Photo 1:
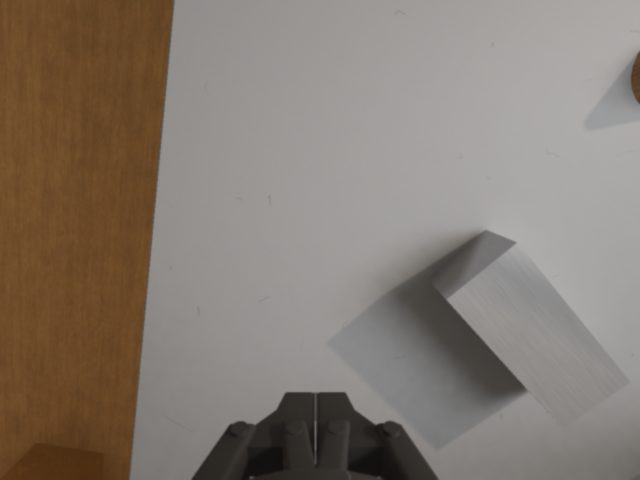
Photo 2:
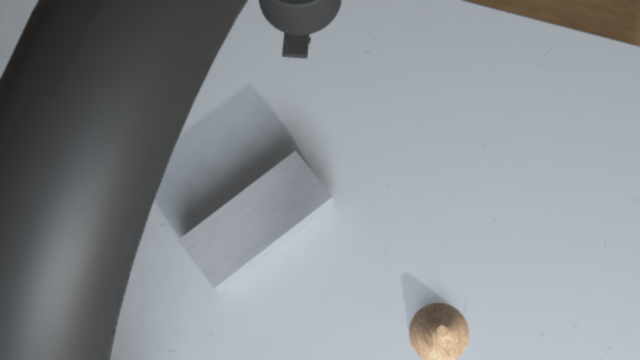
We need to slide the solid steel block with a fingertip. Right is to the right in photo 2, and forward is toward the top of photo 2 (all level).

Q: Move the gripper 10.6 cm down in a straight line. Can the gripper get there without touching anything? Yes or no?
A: Yes
